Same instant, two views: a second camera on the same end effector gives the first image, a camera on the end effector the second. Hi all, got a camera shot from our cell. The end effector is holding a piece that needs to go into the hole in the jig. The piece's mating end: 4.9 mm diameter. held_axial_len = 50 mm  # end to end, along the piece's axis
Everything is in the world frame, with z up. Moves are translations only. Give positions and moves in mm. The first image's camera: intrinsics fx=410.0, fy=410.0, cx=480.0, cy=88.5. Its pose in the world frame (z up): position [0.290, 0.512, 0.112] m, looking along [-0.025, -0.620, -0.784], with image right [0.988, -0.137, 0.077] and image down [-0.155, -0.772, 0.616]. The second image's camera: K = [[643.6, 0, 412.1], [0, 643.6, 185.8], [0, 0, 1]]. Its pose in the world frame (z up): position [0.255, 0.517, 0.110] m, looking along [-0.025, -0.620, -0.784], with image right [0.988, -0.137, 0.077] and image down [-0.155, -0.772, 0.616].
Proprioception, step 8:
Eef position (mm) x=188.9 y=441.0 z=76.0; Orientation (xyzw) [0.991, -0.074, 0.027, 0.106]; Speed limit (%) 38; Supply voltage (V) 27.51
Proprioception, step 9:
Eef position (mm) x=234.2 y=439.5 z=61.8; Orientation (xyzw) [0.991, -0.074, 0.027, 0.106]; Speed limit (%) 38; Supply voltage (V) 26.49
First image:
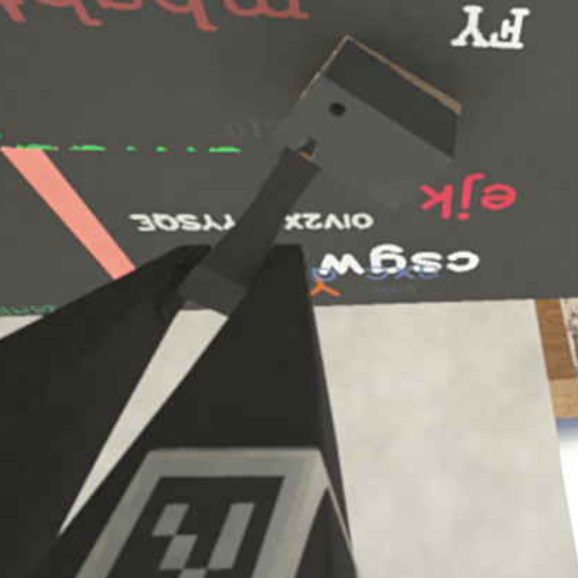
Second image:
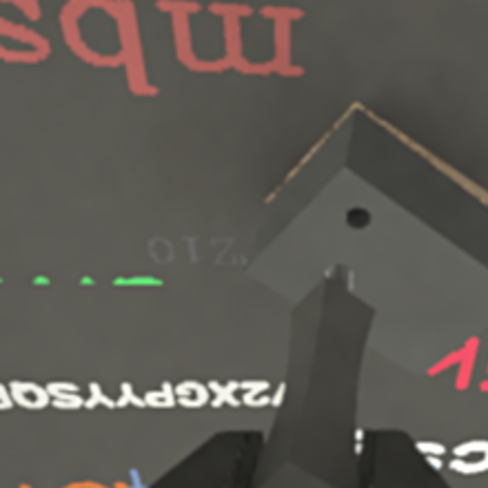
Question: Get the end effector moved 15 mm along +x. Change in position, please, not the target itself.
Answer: x=15.0 y=0.0 z=0.0
